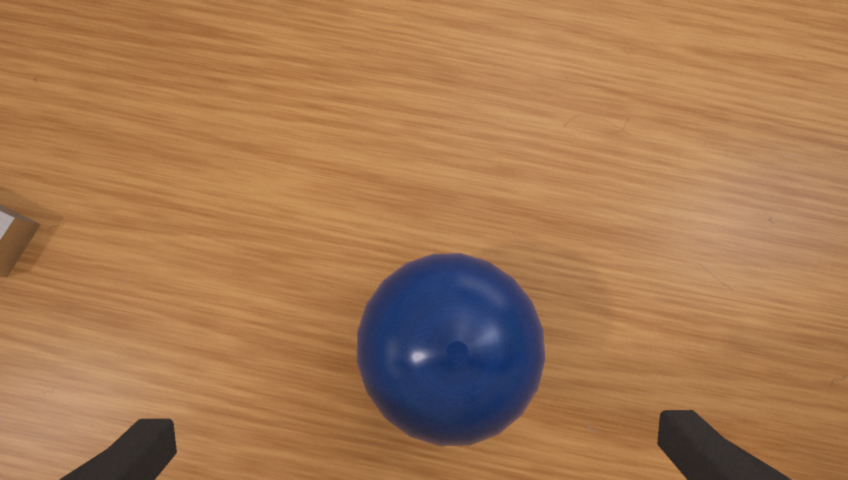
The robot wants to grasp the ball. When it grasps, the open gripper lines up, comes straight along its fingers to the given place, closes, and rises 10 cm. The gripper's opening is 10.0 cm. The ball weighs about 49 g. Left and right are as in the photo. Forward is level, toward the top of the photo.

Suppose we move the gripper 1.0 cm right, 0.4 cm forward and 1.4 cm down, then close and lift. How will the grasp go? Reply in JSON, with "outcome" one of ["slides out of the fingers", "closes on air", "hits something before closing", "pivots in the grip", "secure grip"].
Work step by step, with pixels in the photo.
Open fingertips: (252, 402) and (668, 396)
Their height above the table: 4.8 cm
Way in: clear.
The fingers overlap it by 0.3 cm from their tips.
They meet a corner or a slope.
That's too steep for friction to hold.
Answer: {"outcome": "slides out of the fingers"}
